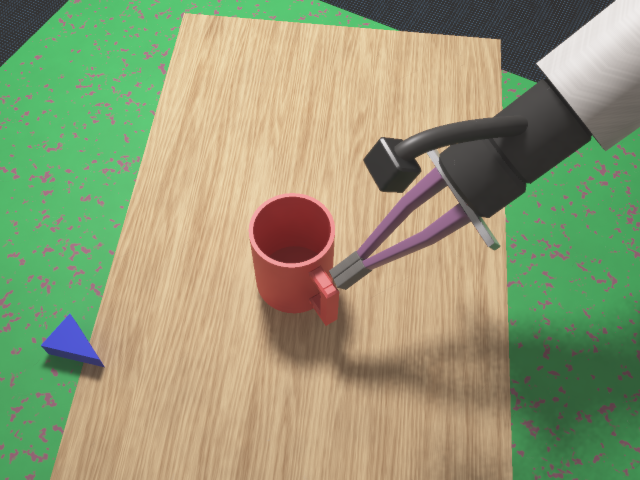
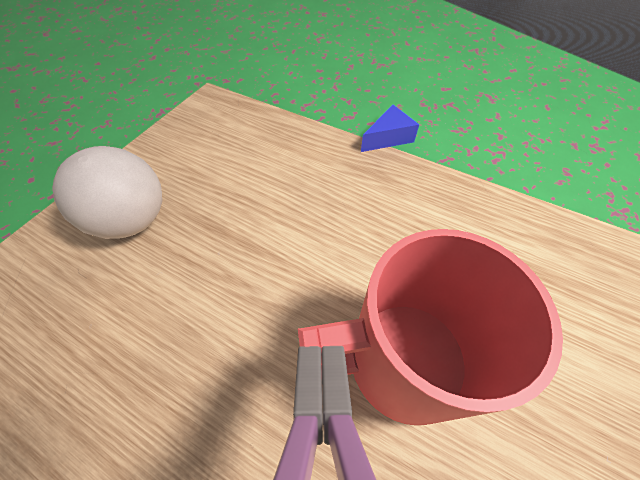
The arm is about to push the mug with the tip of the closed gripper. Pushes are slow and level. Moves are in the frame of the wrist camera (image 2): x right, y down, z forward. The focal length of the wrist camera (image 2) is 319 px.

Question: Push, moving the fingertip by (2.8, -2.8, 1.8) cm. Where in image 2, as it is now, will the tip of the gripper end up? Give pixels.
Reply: (385, 280)

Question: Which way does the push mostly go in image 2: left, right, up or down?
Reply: up

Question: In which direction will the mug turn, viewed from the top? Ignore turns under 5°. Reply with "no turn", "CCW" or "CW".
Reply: CW

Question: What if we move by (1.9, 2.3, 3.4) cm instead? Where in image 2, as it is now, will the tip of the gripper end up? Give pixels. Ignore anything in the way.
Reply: (360, 381)

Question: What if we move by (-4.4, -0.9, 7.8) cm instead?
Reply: (251, 298)

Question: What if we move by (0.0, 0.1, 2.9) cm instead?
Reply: (321, 339)

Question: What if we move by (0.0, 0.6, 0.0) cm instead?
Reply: (321, 376)

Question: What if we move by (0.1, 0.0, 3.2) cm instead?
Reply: (323, 334)

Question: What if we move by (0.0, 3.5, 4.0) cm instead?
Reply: (321, 399)

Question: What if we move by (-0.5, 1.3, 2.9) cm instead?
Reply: (309, 364)

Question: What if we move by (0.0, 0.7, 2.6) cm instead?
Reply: (321, 353)
